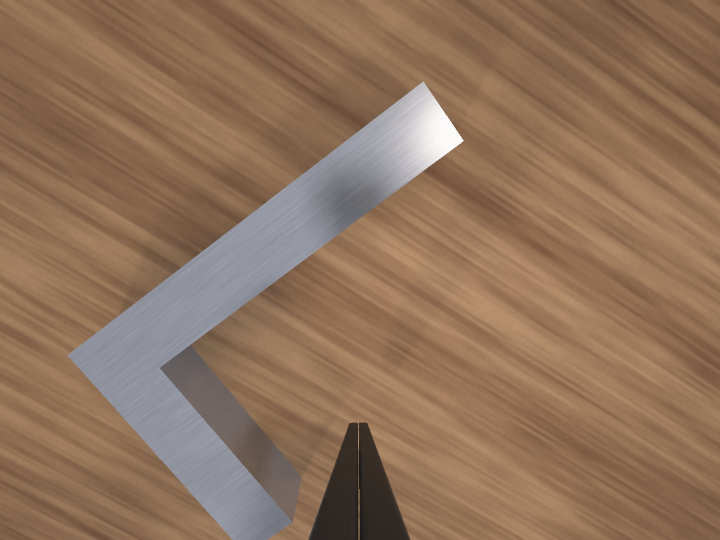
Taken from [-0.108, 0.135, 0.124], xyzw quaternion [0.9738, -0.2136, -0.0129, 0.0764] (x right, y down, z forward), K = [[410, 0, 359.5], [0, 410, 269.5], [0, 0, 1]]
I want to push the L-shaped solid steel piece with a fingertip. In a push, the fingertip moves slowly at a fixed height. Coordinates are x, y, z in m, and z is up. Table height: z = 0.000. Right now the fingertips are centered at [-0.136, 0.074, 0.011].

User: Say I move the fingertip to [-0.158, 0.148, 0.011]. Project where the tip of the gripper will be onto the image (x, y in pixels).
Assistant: [173, 238]

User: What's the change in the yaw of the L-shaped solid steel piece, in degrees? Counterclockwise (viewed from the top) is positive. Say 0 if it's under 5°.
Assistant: 0

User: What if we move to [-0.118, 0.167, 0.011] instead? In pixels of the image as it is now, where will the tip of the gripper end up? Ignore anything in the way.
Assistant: [272, 107]

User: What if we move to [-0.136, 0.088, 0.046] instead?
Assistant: [329, 466]
